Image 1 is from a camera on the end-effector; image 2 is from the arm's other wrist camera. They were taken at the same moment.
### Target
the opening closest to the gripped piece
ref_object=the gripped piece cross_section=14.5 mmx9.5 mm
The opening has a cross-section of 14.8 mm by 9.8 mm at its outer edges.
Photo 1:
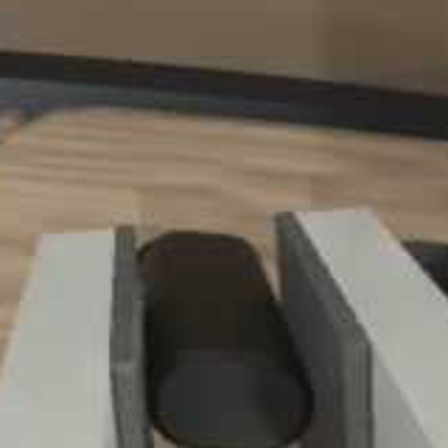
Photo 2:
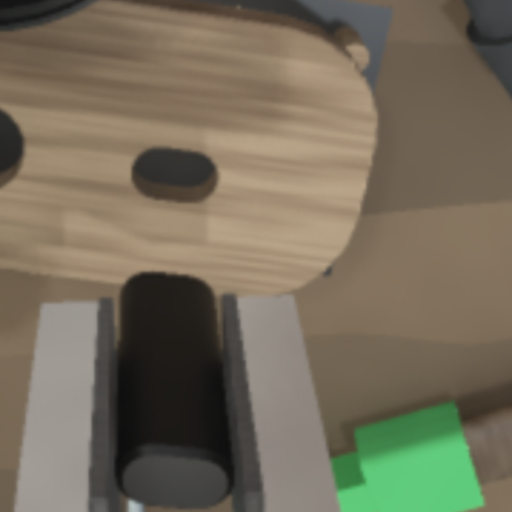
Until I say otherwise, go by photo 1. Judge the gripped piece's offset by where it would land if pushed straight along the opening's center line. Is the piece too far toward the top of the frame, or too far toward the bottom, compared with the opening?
Too far toward the top
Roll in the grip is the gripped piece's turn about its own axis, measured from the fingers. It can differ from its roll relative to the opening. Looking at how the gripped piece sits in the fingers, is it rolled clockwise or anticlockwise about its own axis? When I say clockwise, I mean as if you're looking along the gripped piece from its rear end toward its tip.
clockwise
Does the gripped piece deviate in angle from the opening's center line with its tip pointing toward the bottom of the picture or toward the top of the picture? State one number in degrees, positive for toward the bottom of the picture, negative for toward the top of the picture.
0
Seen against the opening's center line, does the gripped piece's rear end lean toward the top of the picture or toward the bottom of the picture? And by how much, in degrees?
0°
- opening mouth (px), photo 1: (181, 272)
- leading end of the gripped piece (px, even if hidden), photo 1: (201, 268)
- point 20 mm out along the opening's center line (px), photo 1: (188, 314)
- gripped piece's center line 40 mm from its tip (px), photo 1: (227, 387)
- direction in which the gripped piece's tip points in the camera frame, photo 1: [-0.02, -0.33, 0.94]
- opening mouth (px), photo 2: (174, 175)
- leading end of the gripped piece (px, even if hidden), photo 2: (167, 297)
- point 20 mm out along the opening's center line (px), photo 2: (177, 229)
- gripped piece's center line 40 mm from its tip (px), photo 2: (174, 459)
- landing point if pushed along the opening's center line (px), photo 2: (164, 217)
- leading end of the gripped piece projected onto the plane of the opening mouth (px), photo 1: (190, 218)
